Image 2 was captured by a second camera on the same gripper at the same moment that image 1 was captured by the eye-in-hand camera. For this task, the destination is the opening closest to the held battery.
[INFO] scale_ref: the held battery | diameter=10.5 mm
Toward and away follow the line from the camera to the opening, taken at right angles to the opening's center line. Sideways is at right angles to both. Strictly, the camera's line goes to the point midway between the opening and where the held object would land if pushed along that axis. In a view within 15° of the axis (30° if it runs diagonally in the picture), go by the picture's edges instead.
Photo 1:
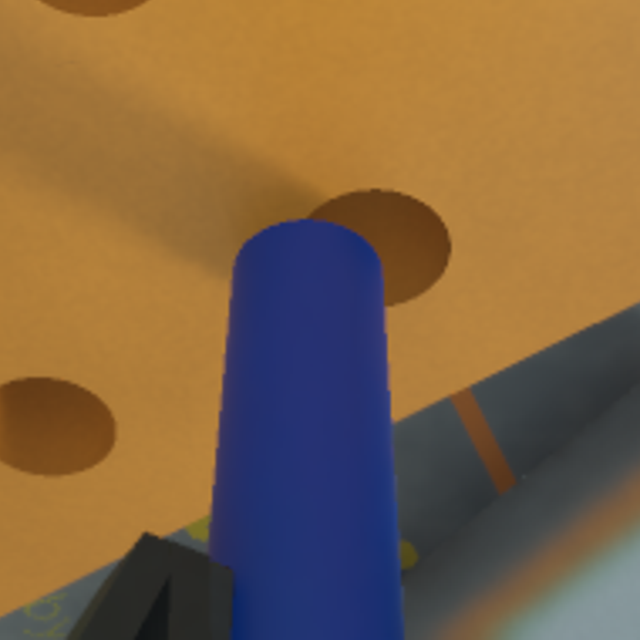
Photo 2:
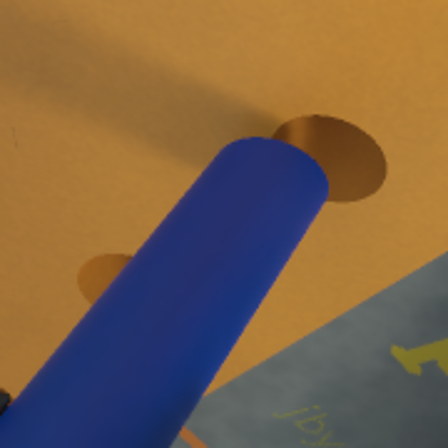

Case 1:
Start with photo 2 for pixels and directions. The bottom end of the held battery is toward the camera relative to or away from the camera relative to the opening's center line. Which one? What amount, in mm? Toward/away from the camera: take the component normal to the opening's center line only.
Away, 3.4 mm
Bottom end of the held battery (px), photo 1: (307, 270)
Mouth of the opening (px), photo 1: (373, 250)
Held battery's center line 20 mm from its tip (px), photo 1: (303, 563)
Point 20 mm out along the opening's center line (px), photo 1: (390, 522)
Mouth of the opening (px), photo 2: (328, 160)
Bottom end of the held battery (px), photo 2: (274, 175)
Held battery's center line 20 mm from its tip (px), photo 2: (118, 391)
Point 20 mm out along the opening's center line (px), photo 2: (188, 361)
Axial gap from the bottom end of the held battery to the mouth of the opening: 1.3 mm
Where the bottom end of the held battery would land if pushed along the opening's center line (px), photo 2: (282, 165)
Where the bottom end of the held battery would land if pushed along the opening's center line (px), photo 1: (307, 257)
